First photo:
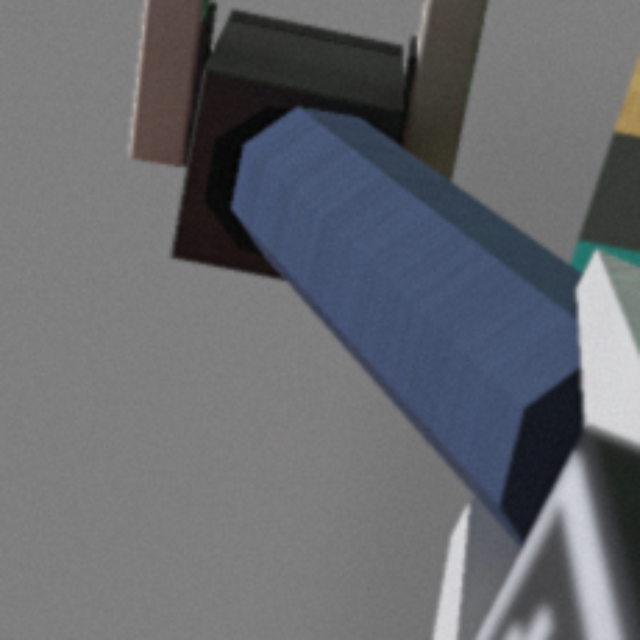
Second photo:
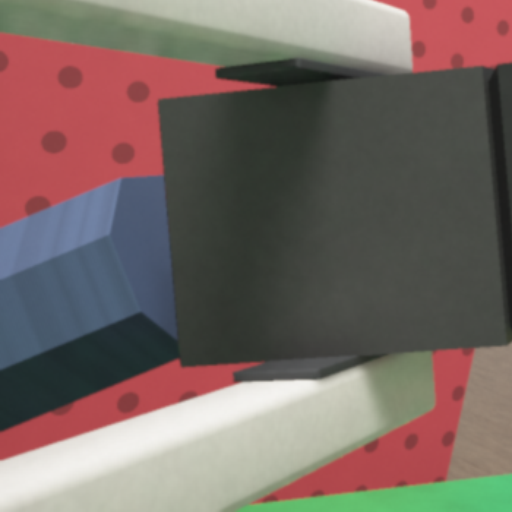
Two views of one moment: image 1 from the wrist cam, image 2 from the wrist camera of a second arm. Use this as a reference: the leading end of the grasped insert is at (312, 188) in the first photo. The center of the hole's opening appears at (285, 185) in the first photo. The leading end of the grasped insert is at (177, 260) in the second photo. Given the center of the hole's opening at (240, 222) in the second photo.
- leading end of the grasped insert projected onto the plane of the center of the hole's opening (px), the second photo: (231, 256)
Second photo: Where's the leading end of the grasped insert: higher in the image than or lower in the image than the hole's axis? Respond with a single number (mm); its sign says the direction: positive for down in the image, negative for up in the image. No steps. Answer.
3.7
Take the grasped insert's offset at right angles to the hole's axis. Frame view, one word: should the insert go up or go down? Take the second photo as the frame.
up
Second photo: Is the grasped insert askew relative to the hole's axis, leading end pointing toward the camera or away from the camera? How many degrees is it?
away, 5°
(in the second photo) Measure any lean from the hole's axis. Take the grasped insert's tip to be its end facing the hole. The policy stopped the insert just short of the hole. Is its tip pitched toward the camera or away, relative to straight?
Its tip is pitched away from the camera.
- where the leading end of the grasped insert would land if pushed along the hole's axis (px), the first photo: (314, 174)
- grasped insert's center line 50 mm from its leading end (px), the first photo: (439, 302)
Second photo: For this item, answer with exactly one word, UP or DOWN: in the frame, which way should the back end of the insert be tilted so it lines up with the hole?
UP
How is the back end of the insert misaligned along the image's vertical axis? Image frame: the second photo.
Tilted down
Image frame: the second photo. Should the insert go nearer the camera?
No
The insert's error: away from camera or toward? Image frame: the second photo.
Toward the camera.
